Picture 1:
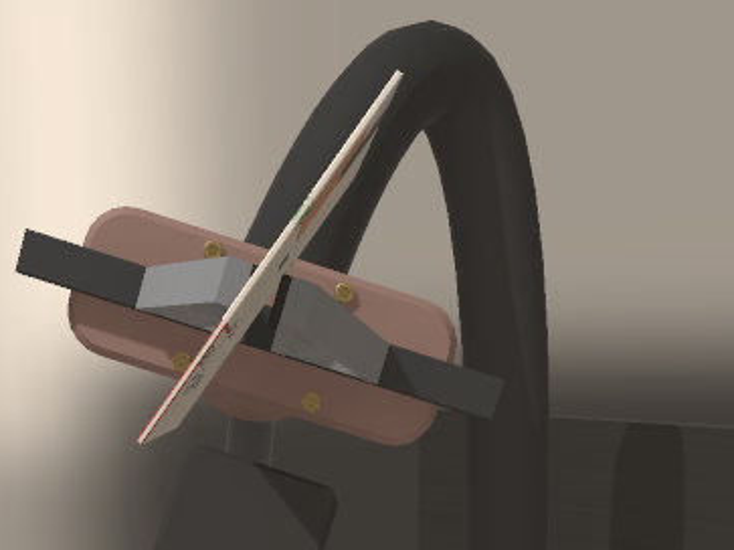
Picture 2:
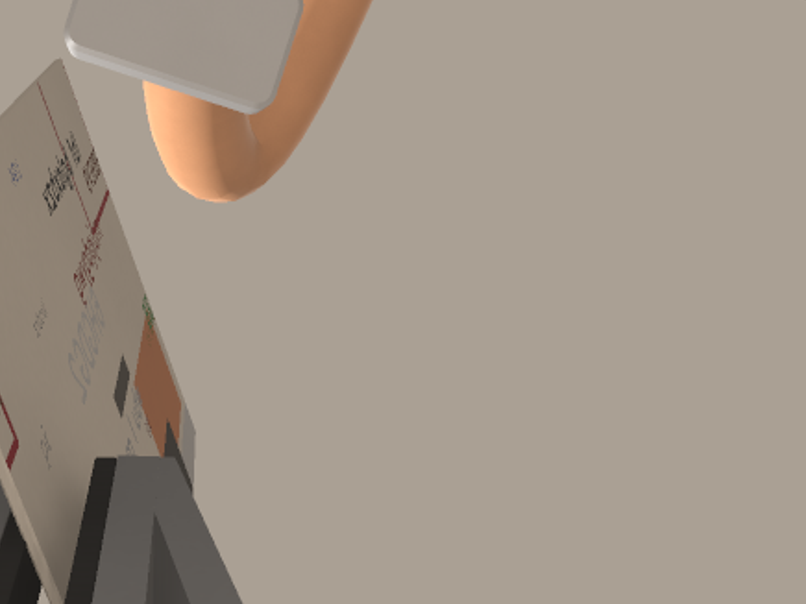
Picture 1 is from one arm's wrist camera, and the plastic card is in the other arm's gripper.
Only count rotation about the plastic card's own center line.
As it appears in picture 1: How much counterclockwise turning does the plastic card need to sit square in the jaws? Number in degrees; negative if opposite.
20

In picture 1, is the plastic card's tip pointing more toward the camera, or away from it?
toward
